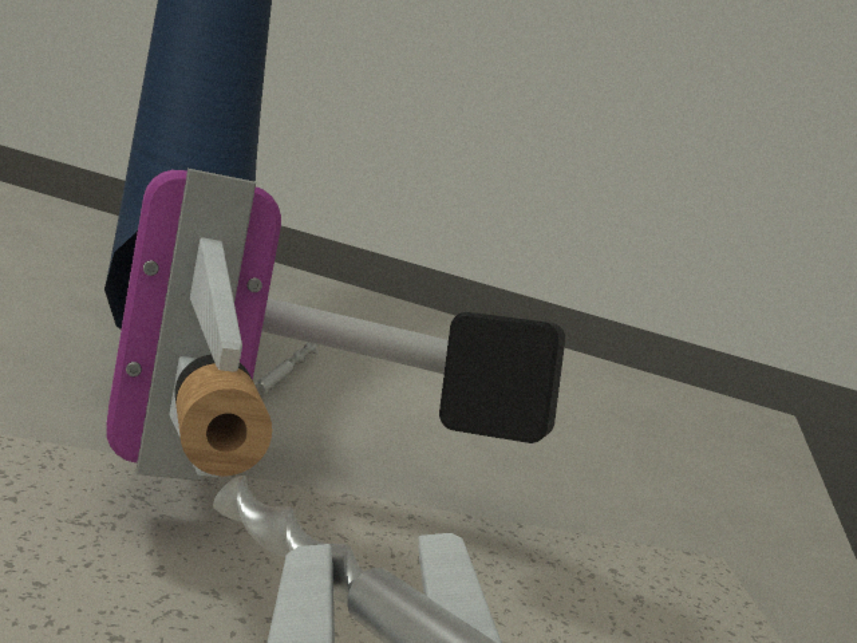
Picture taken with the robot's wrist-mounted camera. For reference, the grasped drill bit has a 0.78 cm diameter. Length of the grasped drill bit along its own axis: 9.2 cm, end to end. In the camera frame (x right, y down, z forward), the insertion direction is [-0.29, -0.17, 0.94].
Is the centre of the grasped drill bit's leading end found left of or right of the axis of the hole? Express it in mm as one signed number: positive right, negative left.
-2.5
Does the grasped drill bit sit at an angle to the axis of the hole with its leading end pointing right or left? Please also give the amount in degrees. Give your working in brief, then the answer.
Leading end at (229, 492)
50 mm back along its center line: (366, 591)
If it were straight, that would be at (263, 625)
The difference has a component of 109.4 px right
At about 7.53 px/mm, that's 109.4 / 7.53 = 14.5 mm
Its rear end leans asin(14.5 / 50) = 17° that way, so its leading end points left
Answer: Left, 17 deg
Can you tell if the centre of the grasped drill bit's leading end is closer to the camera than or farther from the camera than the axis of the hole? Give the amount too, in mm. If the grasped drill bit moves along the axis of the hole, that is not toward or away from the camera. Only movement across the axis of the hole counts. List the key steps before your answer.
Leading end at (229, 492), hole at (226, 432)
Gap along the axis ≈ 25.1 mm
Pushed straight in, it lands at (218, 450)
Its miss has a component of 14.5 px farther from the camera
Scale that way ≈ 4.56 px/mm
Offset = 14.5 / 4.56 = 3.2 mm
Answer: Farther, 3.2 mm
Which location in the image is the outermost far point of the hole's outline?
(232, 451)
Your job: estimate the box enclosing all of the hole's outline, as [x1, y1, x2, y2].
[206, 413, 247, 452]
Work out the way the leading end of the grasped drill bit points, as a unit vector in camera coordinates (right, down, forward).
[-0.55, -0.11, 0.82]
